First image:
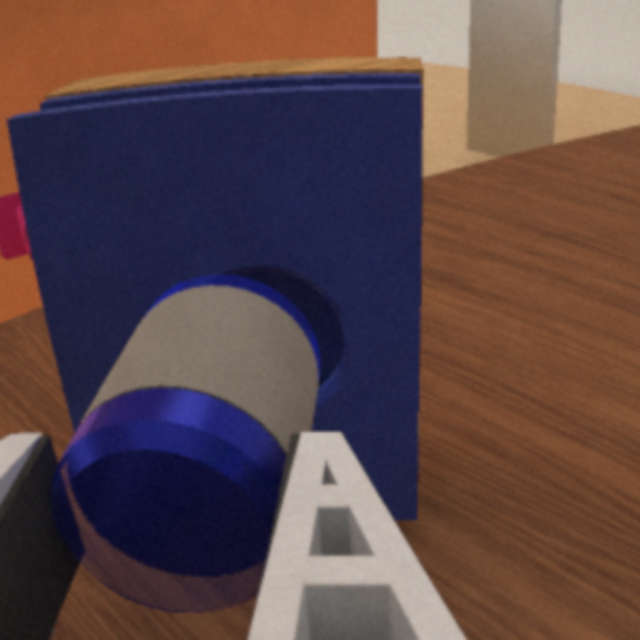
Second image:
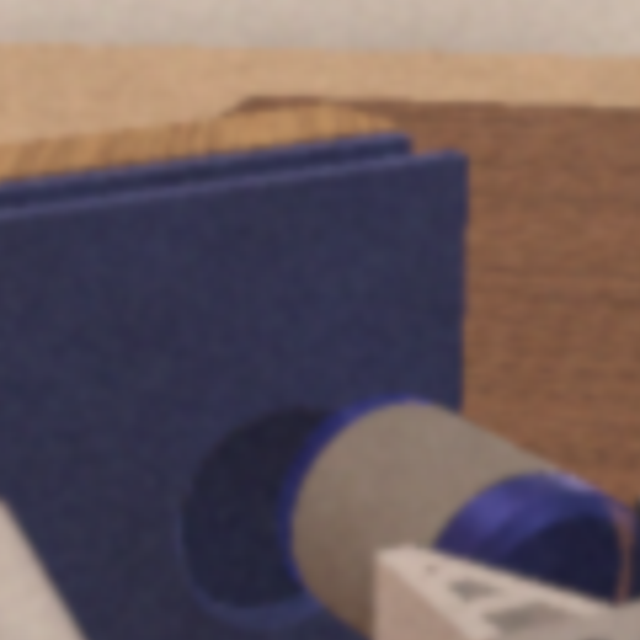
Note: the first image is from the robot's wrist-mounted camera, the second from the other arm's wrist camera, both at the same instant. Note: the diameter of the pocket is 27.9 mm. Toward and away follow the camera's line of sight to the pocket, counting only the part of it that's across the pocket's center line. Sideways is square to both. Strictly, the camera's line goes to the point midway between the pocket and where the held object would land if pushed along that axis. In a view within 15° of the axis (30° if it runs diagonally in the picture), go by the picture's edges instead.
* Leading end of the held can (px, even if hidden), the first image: [229, 354]
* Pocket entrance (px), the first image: [264, 346]
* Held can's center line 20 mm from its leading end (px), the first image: [200, 433]
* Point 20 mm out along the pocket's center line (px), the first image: [246, 407]
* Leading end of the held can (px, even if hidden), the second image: [368, 498]
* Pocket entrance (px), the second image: [282, 520]
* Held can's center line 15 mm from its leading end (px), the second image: [436, 540]
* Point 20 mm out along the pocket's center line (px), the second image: [360, 573]
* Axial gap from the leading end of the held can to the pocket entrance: 23.0 mm
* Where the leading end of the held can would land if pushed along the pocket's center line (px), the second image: [276, 441]
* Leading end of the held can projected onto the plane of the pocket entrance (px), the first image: [254, 289]
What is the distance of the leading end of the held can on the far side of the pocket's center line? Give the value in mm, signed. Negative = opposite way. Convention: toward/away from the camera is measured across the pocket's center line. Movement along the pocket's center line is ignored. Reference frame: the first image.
-9.9
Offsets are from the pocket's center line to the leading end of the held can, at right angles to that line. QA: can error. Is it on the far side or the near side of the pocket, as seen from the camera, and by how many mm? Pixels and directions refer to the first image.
Near side, 9.9 mm
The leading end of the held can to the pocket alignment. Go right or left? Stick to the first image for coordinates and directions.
Right
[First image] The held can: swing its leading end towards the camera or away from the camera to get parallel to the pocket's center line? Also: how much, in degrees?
0°
